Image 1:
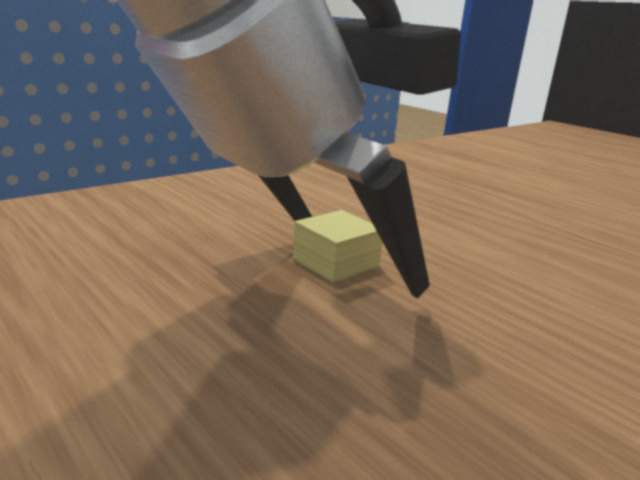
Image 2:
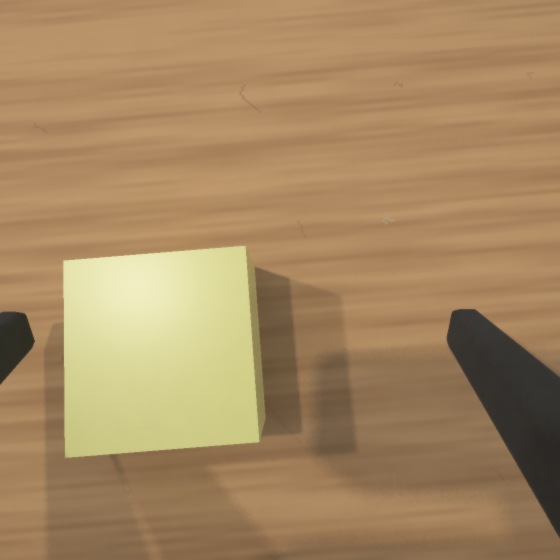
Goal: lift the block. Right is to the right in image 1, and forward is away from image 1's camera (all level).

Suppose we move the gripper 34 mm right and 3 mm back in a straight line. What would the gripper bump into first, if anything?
The block
